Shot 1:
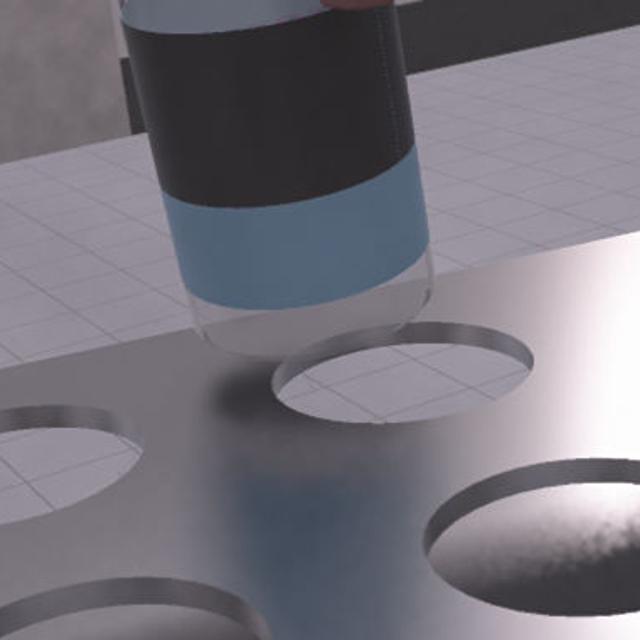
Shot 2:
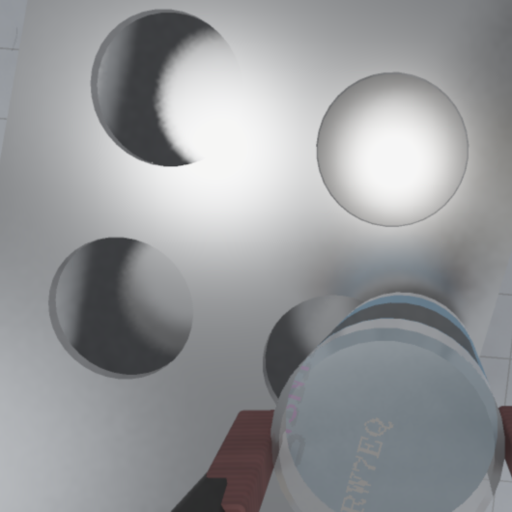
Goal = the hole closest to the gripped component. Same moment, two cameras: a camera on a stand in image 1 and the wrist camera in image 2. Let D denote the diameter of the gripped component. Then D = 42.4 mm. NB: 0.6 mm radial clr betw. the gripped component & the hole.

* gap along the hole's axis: 7 mm
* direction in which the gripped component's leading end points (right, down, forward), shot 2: [0.08, -0.04, 1.00]

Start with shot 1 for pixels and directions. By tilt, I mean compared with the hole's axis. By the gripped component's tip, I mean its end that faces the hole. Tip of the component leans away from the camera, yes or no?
Yes
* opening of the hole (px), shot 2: (334, 366)
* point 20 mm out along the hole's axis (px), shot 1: (391, 253)
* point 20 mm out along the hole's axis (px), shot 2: (327, 390)
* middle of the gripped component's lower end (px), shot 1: (315, 307)
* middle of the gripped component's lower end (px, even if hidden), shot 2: (402, 364)
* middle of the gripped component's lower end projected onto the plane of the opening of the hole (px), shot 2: (401, 357)
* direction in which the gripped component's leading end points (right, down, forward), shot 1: [0.14, 0.86, 0.49]

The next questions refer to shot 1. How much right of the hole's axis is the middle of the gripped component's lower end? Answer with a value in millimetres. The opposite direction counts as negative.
-13

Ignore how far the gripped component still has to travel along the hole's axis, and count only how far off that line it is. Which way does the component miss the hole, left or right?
left

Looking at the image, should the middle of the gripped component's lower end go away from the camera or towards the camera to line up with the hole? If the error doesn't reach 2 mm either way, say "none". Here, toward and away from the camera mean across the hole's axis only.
towards
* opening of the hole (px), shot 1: (402, 368)
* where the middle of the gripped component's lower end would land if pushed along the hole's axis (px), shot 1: (320, 344)
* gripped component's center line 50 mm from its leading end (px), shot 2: (391, 416)
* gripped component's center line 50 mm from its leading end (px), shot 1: (261, 23)

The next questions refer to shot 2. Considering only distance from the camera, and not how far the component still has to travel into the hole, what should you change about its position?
Move it farther from the camera

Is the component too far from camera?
No

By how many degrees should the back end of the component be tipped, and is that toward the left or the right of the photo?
4°, toward the right.

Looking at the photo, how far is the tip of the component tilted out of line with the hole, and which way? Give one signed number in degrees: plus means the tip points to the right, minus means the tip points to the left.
4°
